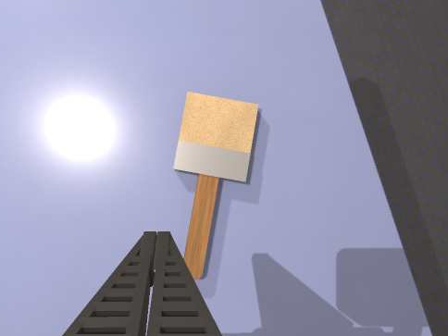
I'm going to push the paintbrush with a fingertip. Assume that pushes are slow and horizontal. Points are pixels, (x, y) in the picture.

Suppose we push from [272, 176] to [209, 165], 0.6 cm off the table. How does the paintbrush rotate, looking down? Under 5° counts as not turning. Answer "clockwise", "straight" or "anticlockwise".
straight

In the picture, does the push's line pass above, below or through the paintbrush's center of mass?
Through it

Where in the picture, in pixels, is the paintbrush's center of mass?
[210, 165]
